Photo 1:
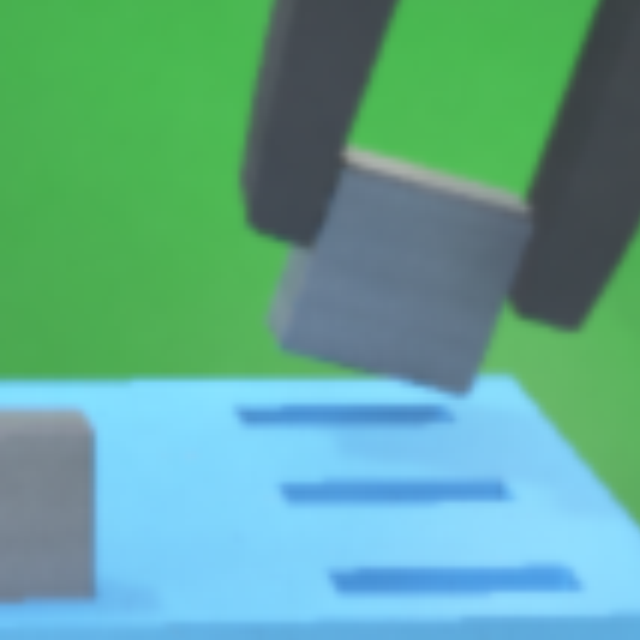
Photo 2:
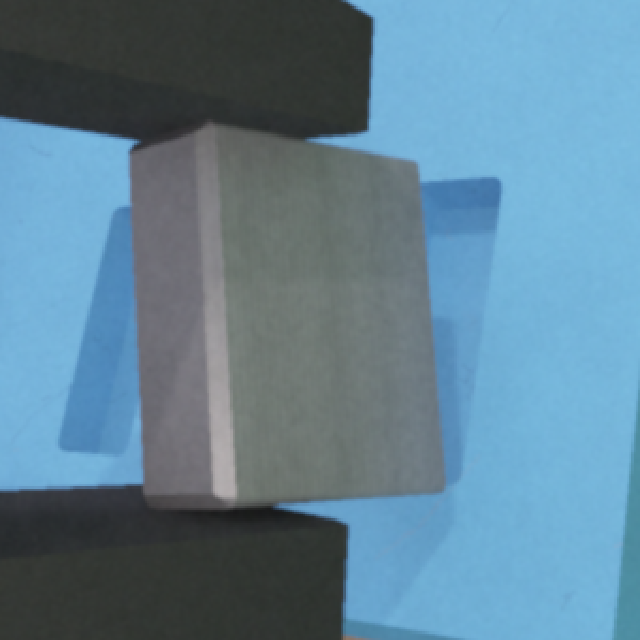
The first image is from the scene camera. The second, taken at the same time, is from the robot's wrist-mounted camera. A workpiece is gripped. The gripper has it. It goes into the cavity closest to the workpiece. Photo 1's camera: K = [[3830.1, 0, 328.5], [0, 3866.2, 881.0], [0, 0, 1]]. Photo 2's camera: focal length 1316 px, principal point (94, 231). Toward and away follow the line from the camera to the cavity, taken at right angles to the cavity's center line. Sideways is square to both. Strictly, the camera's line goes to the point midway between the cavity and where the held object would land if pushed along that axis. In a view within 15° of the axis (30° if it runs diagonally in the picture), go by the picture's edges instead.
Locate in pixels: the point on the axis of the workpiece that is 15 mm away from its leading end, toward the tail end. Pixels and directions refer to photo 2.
(241, 319)

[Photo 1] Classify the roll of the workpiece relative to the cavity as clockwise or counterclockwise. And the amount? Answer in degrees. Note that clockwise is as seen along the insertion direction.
5° counterclockwise

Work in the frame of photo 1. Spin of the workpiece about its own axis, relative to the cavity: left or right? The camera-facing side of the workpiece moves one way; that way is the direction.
right

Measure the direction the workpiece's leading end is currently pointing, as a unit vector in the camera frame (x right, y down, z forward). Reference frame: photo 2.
[0.77, 0.09, 0.64]

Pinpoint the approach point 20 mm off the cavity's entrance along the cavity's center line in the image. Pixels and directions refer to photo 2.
(274, 219)

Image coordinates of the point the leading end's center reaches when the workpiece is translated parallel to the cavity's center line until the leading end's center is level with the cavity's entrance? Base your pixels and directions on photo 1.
(363, 413)

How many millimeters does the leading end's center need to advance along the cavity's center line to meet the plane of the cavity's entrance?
5.3 mm

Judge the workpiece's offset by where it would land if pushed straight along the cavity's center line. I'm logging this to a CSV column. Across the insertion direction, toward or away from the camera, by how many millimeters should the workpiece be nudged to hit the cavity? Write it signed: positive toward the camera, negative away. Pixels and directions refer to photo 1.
0.8

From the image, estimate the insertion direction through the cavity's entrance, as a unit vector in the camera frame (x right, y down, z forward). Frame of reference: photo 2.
[0.65, 0.38, 0.66]

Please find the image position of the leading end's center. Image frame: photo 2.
(394, 328)

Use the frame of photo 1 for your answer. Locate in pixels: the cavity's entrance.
(345, 415)

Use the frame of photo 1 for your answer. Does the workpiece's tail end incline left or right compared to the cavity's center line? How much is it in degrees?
18° right

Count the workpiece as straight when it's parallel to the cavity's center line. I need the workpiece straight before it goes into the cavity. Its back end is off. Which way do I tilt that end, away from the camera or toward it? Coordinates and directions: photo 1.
Away from the camera.

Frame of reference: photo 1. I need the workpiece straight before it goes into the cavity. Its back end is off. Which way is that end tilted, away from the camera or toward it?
Toward the camera.

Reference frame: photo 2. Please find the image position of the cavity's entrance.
(429, 326)

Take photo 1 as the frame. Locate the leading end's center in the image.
(365, 363)

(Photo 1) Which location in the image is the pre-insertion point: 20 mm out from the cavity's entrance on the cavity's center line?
(351, 225)

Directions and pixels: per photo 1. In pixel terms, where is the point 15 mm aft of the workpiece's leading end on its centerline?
(414, 232)

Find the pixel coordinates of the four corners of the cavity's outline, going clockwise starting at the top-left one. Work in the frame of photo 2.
(403, 183), (504, 175), (459, 488), (353, 478)

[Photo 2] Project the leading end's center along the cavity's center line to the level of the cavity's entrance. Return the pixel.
(431, 353)

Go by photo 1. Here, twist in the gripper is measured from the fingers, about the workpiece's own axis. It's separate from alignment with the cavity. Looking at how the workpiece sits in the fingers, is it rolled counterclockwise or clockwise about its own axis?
counterclockwise

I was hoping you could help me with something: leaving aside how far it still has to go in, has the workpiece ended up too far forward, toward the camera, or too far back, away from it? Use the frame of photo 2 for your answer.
forward

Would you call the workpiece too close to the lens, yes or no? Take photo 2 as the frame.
Yes
